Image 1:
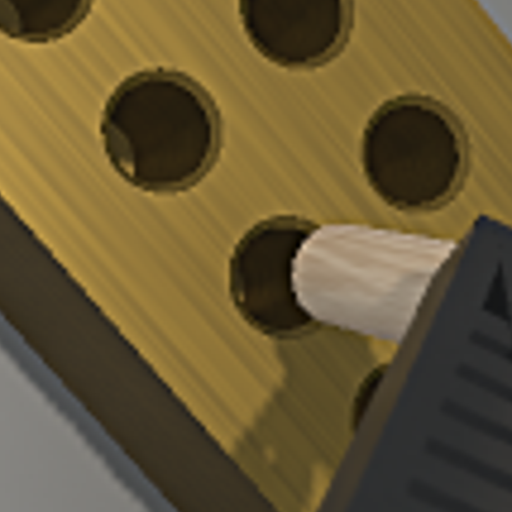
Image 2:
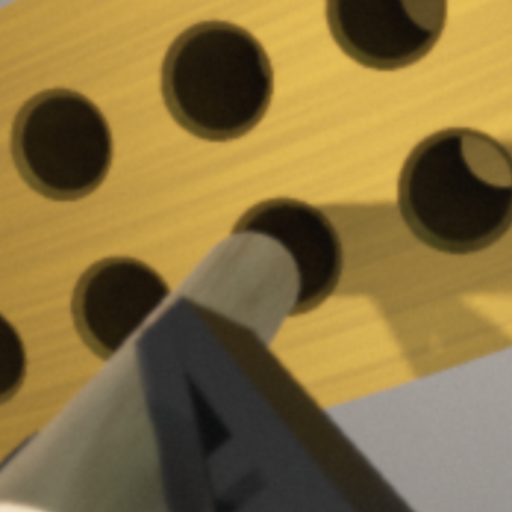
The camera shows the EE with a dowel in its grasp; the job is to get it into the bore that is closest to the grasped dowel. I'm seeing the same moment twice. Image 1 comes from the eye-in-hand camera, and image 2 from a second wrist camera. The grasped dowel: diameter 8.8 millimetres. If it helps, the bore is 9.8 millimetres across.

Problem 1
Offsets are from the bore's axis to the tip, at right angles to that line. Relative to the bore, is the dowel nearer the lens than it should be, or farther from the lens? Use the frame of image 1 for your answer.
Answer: Farther
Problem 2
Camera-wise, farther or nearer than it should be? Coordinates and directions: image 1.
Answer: Farther
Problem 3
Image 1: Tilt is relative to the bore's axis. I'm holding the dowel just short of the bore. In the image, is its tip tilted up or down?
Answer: Up
